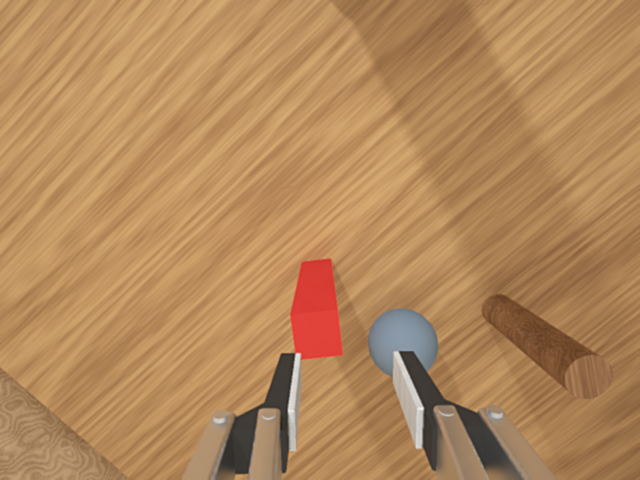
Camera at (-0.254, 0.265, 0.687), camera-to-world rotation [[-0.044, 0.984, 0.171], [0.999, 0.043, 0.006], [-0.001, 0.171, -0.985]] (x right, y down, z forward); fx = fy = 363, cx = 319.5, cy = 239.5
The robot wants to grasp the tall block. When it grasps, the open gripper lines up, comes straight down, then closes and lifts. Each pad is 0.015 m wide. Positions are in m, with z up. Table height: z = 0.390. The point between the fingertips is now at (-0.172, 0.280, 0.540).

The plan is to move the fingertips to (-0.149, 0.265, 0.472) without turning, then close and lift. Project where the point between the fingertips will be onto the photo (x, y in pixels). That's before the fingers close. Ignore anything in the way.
(313, 344)

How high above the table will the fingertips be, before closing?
0.082 m

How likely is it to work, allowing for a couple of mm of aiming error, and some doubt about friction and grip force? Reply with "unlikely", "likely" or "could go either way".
unlikely
